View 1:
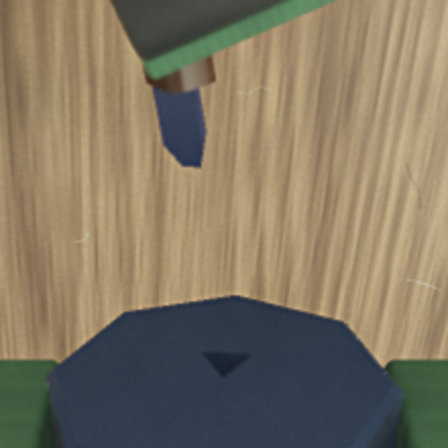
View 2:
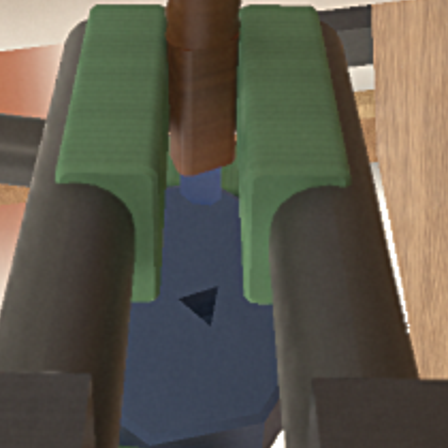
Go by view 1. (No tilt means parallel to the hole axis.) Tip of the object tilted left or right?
Right
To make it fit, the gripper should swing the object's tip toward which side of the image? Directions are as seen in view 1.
Left
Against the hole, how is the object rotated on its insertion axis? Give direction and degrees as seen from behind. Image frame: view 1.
Anticlockwise 33.0°
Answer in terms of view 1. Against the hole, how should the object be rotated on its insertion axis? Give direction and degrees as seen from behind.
Clockwise 33.0°
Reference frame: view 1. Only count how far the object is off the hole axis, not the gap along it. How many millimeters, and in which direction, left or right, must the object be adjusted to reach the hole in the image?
3.0 mm, right
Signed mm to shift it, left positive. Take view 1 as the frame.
-3.0 mm
